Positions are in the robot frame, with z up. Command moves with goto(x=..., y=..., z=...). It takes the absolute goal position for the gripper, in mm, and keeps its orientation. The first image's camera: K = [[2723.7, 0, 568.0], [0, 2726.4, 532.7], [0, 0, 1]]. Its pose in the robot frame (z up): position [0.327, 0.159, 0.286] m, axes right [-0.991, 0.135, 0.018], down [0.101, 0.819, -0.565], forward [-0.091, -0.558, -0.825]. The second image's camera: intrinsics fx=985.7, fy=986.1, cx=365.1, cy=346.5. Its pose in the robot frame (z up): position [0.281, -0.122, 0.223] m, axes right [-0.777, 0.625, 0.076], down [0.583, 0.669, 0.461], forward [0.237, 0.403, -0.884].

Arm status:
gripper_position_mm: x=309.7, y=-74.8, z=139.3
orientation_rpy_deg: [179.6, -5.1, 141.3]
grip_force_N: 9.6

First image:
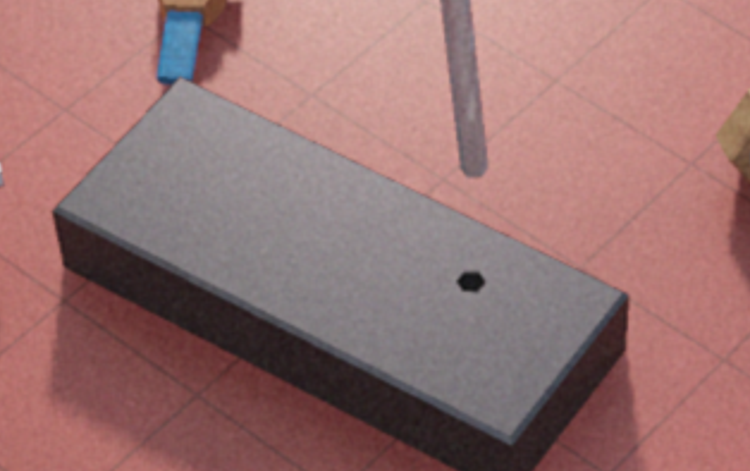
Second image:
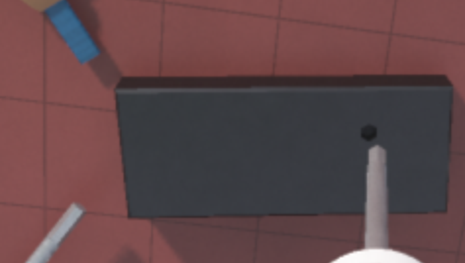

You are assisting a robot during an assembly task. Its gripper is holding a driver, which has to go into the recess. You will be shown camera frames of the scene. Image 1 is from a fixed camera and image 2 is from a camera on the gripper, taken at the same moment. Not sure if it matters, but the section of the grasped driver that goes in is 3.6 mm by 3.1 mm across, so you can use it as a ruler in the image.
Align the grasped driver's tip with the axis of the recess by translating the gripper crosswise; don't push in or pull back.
goto(x=310.5, y=-73.8, z=139.3)
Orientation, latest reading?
[179.6, -5.1, 141.3]
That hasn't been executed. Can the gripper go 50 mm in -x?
goto(x=259.7, y=-74.8, z=139.3)
